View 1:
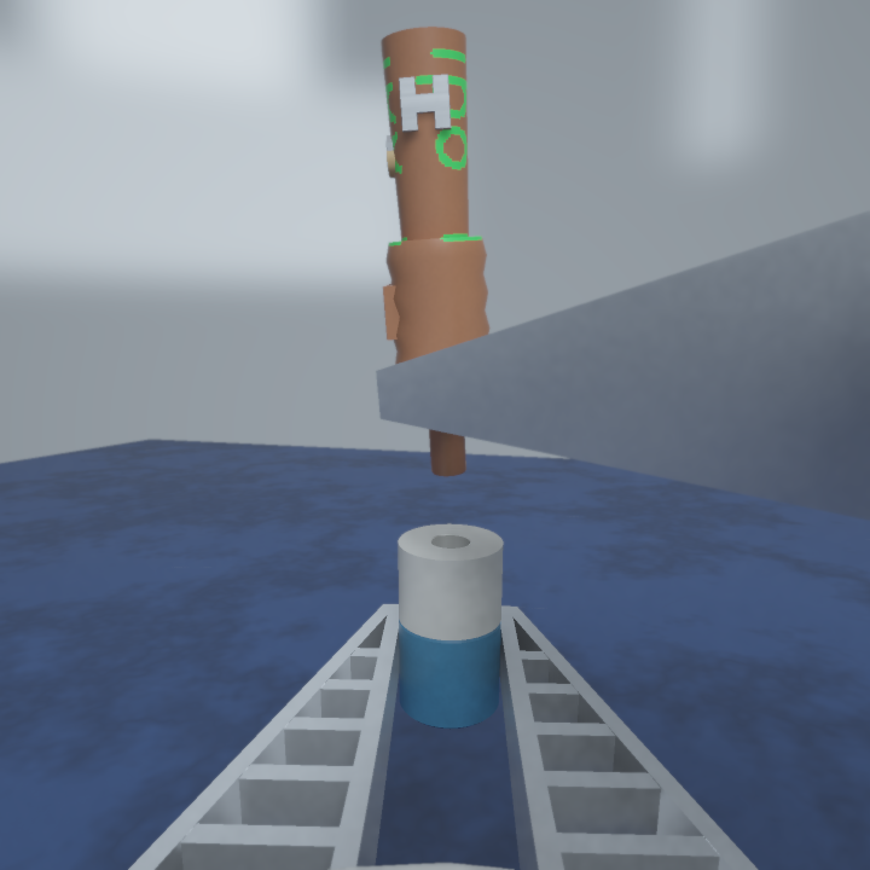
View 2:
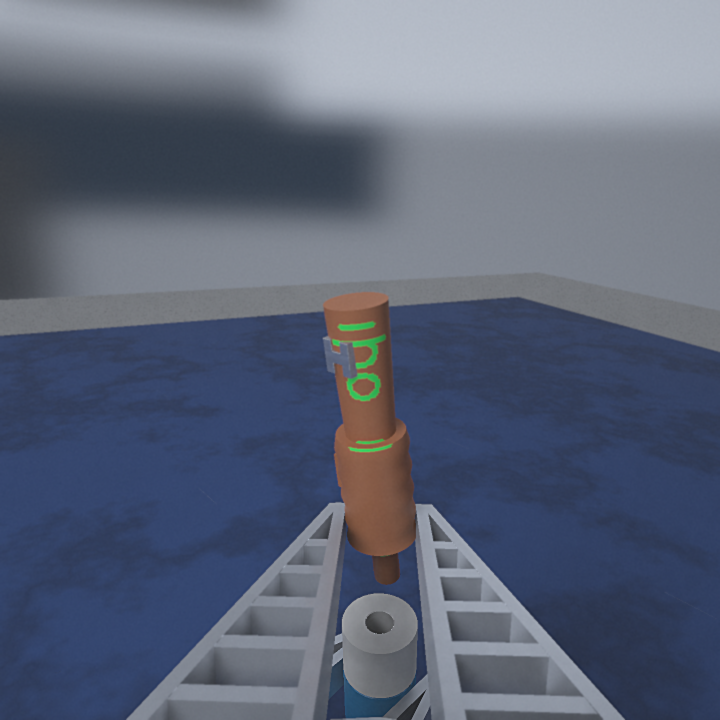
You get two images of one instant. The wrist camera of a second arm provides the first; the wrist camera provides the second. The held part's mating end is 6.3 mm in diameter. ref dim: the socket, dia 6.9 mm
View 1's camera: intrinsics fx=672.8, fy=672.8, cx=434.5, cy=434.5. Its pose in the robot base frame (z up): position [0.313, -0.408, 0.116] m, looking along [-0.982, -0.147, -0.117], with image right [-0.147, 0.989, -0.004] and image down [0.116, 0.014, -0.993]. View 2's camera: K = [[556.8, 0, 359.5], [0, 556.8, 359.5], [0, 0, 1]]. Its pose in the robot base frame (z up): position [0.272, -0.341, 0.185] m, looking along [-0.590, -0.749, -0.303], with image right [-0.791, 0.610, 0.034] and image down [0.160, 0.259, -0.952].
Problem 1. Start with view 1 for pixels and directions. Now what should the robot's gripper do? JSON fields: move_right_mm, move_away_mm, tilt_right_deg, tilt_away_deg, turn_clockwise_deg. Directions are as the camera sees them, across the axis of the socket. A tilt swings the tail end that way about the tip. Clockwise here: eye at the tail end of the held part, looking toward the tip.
{"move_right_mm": 0.4, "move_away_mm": -3.2, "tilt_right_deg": 4, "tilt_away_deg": 4, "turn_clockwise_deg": 0}
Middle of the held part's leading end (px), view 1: (449,471)
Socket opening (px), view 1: (450,541)
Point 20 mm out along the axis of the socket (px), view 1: (451,429)
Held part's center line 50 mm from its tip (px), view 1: (431,171)
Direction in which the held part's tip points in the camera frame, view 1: [0.06, 0.96, 0.26]
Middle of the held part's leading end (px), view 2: (387,575)
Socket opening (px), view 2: (379,621)
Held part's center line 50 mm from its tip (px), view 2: (365,386)
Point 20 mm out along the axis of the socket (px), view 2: (379,556)
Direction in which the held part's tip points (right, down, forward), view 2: [0.11, 0.93, 0.36]
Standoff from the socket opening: 11.9 mm
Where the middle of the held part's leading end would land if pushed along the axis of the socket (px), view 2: (387,613)
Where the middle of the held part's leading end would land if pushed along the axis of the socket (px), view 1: (448,534)
